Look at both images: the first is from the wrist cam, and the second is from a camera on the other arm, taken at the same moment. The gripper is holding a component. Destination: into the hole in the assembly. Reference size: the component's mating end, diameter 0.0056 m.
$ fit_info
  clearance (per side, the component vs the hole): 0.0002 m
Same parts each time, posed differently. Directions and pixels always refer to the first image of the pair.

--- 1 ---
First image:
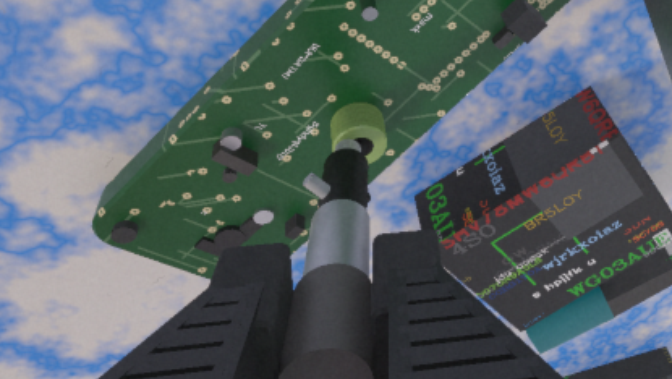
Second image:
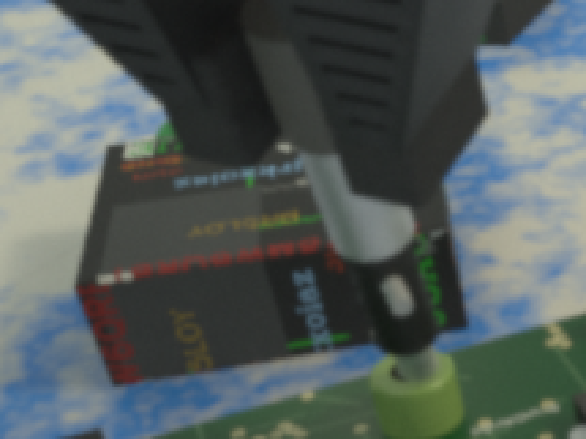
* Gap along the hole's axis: 1.8 mm

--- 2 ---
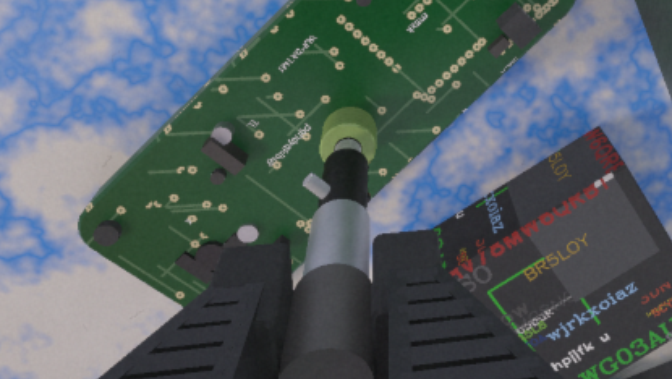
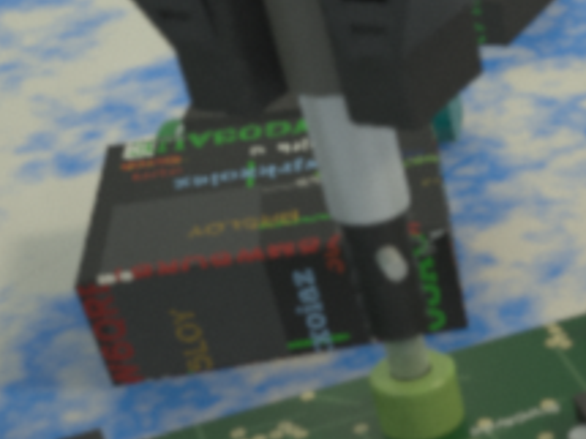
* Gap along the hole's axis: 0.1 mm

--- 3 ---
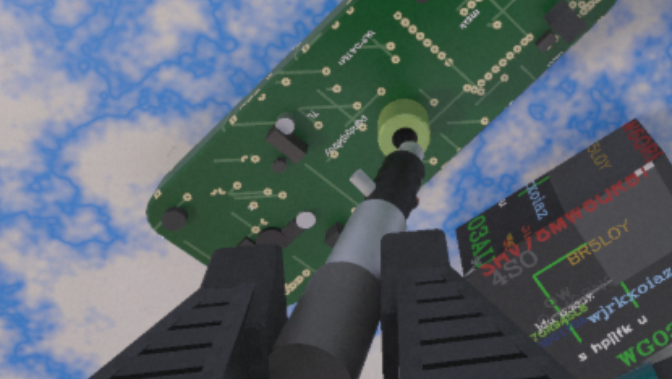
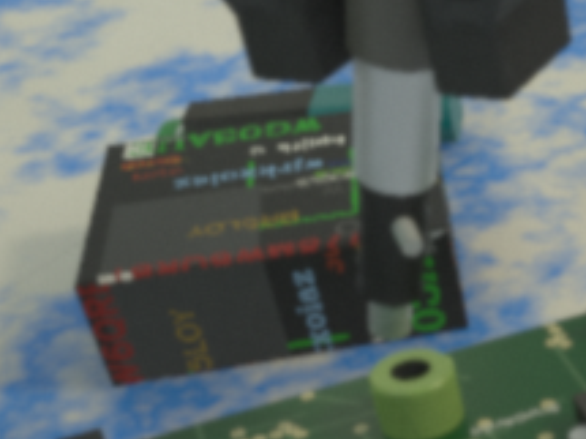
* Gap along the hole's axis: 7.1 mm

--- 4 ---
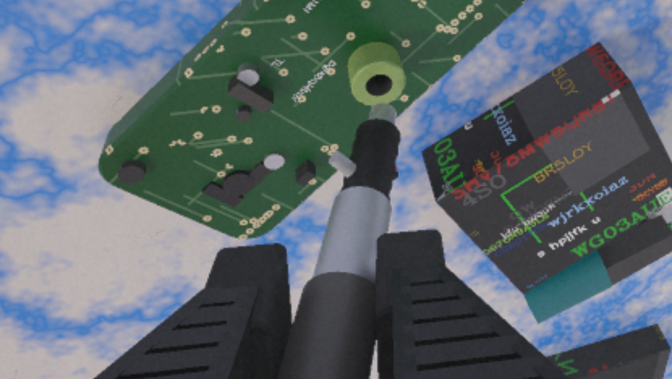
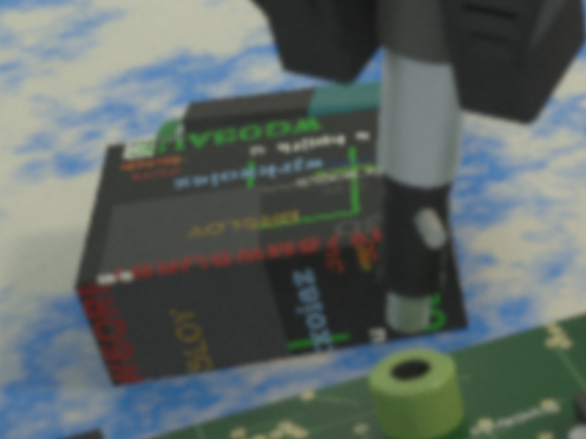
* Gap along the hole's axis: 6.8 mm

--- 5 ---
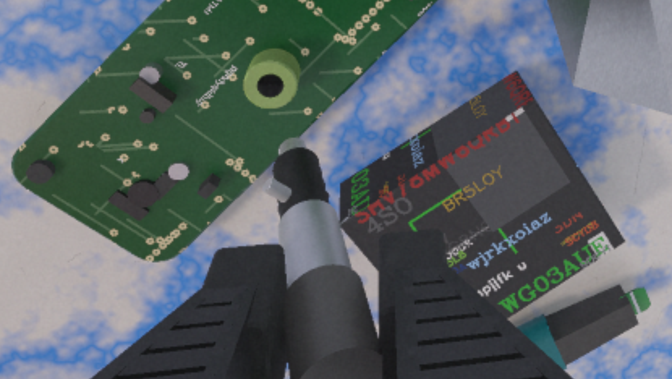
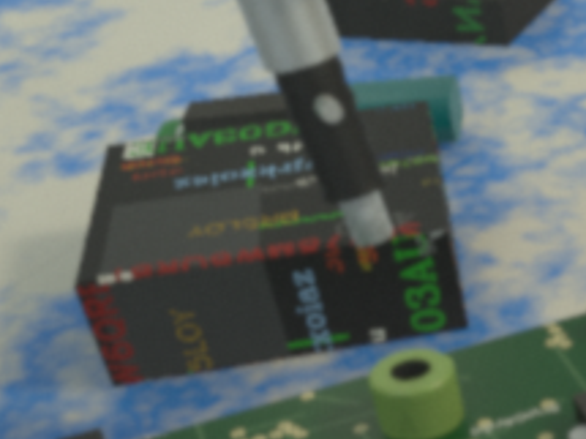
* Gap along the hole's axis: 16.2 mm
